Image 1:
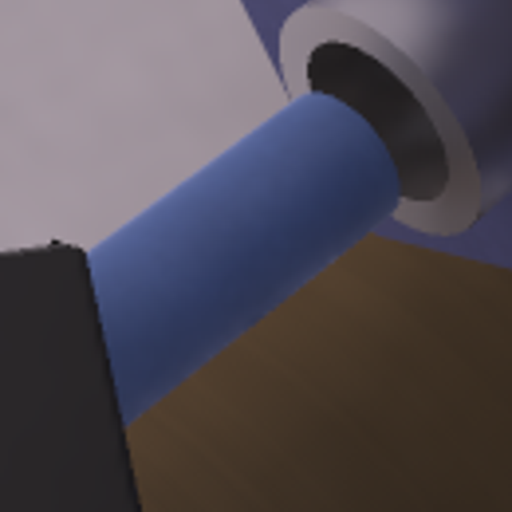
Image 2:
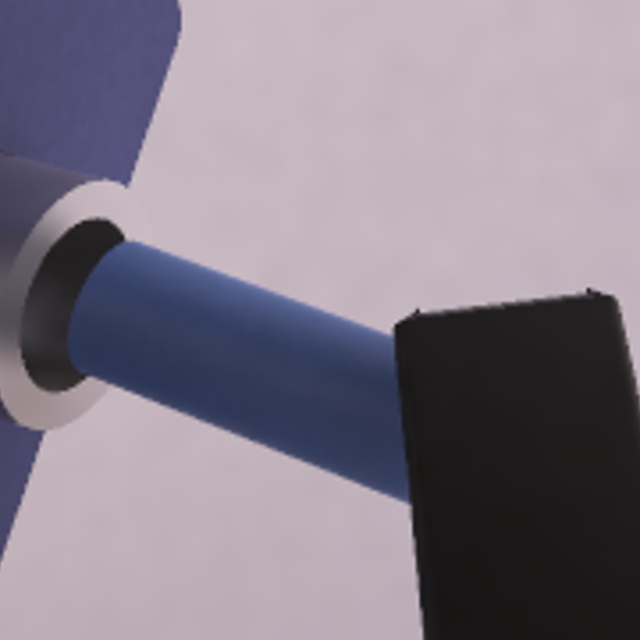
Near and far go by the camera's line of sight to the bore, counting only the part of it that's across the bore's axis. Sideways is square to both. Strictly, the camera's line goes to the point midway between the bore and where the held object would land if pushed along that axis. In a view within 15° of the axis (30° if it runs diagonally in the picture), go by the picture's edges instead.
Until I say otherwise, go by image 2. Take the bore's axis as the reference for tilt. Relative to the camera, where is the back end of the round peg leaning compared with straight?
Away from the camera

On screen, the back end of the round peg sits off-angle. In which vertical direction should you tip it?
Up
